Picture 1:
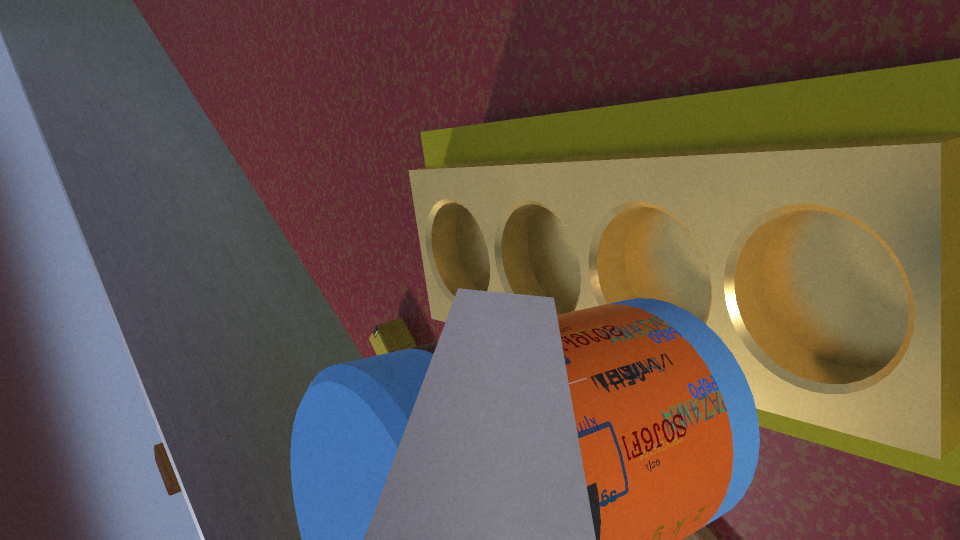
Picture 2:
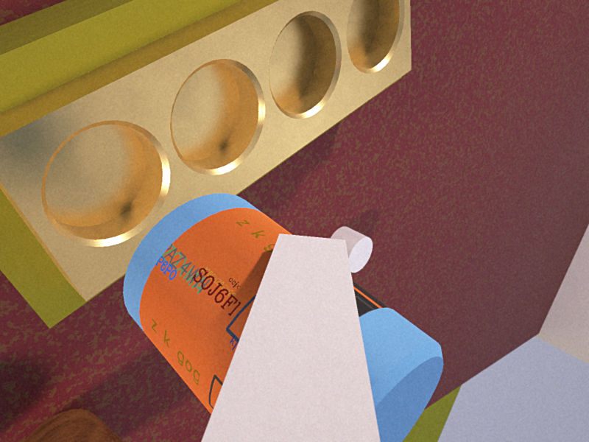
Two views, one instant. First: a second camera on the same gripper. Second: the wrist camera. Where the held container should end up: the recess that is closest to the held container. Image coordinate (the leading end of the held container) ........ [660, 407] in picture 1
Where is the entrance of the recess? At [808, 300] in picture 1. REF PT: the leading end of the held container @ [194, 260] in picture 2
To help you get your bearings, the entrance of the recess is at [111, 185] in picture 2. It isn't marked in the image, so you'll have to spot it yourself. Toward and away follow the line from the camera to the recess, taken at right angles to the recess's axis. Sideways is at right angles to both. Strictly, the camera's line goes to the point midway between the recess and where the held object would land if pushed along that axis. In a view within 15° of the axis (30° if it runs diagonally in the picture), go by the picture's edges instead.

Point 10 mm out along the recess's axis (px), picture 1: [786, 310]
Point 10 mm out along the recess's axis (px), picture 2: [124, 194]
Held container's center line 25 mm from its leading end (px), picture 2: [249, 312]
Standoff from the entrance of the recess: 65.5 mm
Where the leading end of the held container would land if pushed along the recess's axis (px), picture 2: [92, 185]
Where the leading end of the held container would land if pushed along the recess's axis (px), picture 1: [832, 319]

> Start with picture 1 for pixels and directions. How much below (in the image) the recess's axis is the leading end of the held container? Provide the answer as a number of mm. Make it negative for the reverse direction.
6.9

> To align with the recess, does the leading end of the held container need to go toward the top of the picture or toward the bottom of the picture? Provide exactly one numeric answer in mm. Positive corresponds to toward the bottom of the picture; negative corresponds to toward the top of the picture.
-6.9

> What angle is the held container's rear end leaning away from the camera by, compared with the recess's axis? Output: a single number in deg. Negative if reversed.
-6

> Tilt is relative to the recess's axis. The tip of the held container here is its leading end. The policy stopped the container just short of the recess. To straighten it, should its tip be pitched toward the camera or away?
Its tip should be pitched toward the camera.

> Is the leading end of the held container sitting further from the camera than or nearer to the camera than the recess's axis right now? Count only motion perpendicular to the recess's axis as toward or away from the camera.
Nearer

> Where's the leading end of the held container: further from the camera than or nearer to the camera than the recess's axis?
Nearer

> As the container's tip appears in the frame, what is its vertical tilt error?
Tip tilted down
